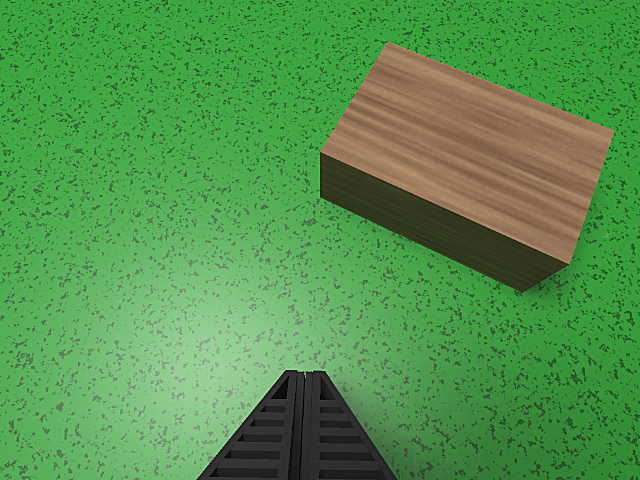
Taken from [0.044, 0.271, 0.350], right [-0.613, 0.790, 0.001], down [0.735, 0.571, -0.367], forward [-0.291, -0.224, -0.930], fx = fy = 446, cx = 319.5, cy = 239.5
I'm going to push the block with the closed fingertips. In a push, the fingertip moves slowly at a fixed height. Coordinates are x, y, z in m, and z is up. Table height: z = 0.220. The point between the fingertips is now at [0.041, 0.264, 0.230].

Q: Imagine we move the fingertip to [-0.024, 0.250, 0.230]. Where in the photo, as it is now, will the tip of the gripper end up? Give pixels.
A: [401, 180]

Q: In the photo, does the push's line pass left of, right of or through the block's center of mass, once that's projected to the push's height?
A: Left of it

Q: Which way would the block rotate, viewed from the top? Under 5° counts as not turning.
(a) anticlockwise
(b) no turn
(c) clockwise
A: c

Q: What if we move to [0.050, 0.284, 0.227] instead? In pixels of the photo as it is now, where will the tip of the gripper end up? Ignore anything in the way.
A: [347, 473]
